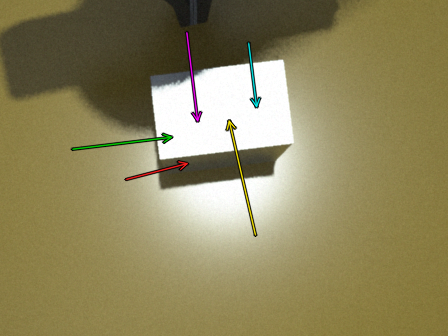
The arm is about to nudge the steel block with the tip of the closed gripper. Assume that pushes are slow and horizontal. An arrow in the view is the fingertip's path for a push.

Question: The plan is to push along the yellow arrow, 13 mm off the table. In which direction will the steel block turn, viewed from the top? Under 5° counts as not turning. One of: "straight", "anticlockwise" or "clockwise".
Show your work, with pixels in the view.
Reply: The push goes from [255, 235] to [229, 121].
In the view, it goes mostly up.
The center of mass is at [219, 122]. Projected to the push's height, it's at [218, 127].
The push's line passes right of the center of mass.
Pushing up, right of the center of mass, turns it counterclockwise.
Answer: anticlockwise
